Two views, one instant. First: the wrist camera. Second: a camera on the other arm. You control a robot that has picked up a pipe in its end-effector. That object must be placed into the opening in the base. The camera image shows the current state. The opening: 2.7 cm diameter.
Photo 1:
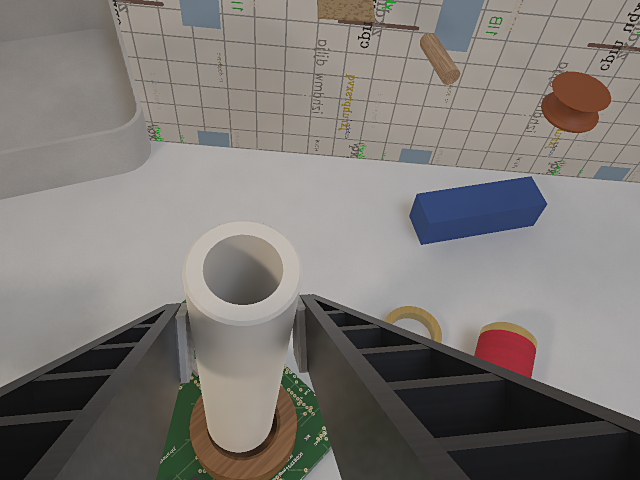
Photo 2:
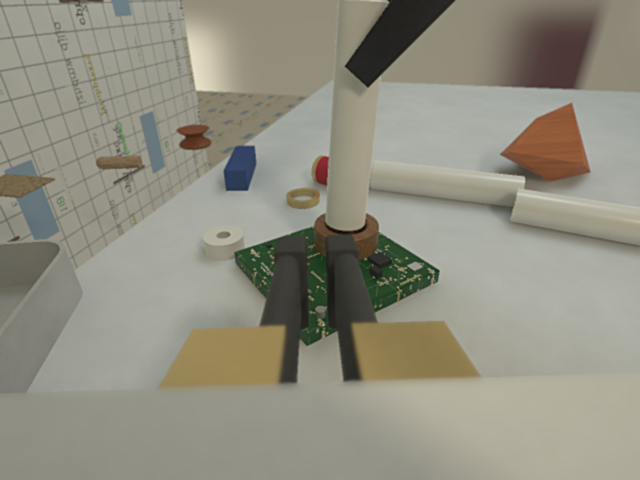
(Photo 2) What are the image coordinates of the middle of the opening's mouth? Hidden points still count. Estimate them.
x=346, y=223

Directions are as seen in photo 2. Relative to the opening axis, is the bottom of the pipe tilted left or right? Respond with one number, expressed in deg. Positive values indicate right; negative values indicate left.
-3

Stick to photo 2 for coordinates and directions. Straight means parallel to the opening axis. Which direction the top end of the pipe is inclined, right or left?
It is inclined to the right.

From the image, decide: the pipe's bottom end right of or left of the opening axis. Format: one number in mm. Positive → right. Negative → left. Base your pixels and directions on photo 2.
-1

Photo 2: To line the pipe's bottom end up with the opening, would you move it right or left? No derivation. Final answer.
Right

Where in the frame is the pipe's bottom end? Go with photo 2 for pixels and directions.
x=345, y=221

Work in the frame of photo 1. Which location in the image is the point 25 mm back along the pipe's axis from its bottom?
x=240, y=400

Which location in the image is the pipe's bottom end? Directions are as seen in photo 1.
x=240, y=418

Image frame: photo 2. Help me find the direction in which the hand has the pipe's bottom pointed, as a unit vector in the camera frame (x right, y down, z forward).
[-0.05, 0.87, 0.49]

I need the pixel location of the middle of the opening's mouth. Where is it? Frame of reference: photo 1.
x=243, y=422

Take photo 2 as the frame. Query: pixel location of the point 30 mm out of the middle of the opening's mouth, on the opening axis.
x=347, y=182

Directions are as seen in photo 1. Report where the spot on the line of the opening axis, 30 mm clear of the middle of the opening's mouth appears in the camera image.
x=241, y=397

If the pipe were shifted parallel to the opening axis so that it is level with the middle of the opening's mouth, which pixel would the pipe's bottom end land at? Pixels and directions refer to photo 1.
x=240, y=420

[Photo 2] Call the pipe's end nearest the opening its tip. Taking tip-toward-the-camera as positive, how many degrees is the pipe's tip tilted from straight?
2 degrees

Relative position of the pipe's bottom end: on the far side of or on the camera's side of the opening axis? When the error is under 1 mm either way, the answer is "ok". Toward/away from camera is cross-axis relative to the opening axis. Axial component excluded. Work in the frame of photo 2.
Camera's side

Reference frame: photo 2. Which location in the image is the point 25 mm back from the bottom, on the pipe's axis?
x=348, y=185

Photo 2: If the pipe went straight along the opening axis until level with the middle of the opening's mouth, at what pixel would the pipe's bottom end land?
x=344, y=224
